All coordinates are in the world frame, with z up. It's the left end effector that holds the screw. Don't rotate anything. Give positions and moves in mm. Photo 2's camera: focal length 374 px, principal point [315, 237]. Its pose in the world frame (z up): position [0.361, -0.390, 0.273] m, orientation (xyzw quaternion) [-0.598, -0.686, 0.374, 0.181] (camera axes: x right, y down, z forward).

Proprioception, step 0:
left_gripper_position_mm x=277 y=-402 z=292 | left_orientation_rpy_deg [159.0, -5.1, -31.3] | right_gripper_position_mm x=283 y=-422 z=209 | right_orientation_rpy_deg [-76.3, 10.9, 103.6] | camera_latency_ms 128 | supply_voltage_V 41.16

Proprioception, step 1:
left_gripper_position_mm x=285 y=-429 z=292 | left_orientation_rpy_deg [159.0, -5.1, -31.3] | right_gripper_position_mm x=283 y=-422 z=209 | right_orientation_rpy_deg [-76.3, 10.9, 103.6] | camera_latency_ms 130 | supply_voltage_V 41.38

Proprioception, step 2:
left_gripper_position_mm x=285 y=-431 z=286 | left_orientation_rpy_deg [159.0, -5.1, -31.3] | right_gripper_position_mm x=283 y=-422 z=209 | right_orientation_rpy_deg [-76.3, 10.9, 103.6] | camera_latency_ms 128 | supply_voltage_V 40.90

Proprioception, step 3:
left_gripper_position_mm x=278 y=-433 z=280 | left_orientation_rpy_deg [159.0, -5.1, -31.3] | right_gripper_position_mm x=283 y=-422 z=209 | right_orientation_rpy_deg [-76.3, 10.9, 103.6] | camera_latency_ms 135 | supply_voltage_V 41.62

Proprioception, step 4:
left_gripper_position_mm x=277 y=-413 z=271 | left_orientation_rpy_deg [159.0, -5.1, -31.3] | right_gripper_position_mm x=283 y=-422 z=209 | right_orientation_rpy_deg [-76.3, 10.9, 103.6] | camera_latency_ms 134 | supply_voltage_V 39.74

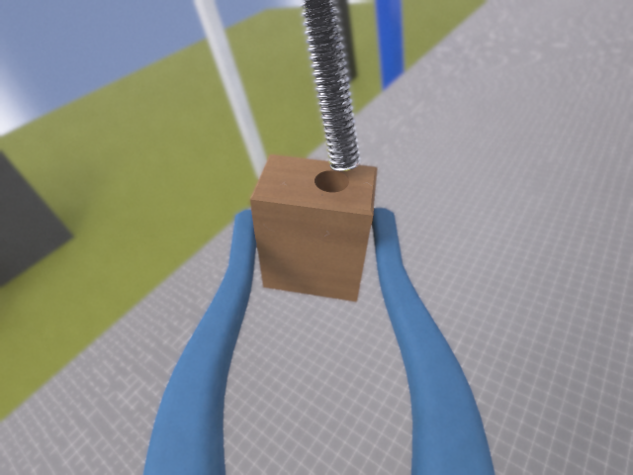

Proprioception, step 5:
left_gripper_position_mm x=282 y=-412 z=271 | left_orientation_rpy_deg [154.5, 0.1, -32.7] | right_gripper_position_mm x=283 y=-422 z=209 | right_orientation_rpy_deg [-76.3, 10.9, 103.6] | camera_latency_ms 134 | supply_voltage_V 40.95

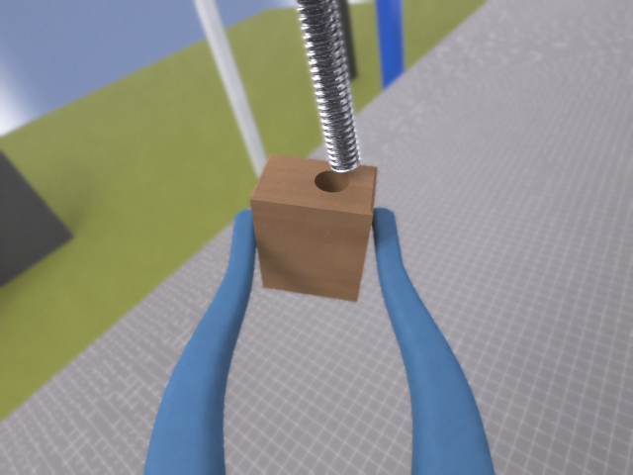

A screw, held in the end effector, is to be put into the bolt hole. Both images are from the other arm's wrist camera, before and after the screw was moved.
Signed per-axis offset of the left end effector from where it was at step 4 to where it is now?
x=5 y=1 z=0

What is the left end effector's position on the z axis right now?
271
